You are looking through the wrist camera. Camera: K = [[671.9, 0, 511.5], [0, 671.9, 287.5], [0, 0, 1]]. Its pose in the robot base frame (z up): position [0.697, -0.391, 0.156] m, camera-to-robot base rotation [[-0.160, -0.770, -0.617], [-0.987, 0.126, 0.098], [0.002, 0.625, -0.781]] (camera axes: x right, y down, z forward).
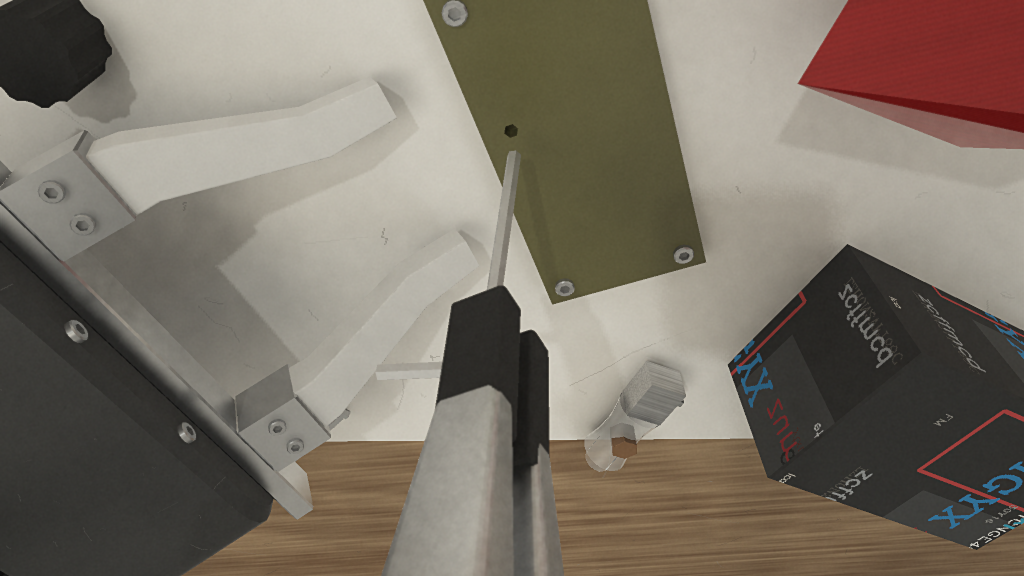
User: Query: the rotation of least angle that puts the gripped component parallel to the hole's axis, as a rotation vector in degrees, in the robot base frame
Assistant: [8, 12, 0]

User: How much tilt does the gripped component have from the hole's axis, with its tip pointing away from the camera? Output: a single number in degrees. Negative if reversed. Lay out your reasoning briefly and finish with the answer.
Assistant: Tip at (514, 155)
30 mm back along its center line: (500, 252)
If it were straight, that would be at (515, 227)
The difference has a component of 27.8 px away from the camera
At about 4.14 px/mm, that's 27.8 / 4.14 = 6.7 mm
Its tail end leans asin(6.7 / 30) = 13° that way, so its tip points towards the camera
=> -13

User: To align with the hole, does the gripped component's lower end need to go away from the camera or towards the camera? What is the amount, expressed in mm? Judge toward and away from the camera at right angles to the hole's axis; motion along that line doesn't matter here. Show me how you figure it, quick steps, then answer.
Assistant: Tip at (514, 155), hole at (511, 131)
Gap along the axis ≈ 10.9 mm
Pushed straight in, it lands at (514, 134)
Its miss has a component of 3.0 px away from the camera
Scale that way ≈ 3.81 px/mm
Offset = 3.0 / 3.81 = 0.8 mm
=> towards, 0.8 mm

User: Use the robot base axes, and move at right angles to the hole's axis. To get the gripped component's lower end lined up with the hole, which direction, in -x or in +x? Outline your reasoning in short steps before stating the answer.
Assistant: Move right ≈ -0.7 mm, along [-0.15, -0.99, 0.00]
Move away from the camera ≈ -0.8 mm, along [-0.99, 0.15, 0.00]
x: -0.7 × -0.15 + -0.8 × -0.99 = 0.9 mm
=> +x

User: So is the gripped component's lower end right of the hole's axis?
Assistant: yes

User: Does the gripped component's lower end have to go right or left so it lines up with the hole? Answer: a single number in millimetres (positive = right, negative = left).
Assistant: -0.7

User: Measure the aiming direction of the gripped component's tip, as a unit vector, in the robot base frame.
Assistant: [0.21, -0.14, -0.97]

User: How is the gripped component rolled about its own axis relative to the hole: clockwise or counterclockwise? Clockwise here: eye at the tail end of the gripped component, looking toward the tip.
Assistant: clockwise

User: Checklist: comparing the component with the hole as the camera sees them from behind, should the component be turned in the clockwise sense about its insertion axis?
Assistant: No

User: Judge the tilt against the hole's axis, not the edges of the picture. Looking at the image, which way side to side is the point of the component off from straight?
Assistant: Right
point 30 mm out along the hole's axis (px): (511, 194)
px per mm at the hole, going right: 4.1
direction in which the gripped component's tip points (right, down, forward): [0.10, -0.78, 0.62]
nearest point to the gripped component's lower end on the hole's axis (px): (511, 152)
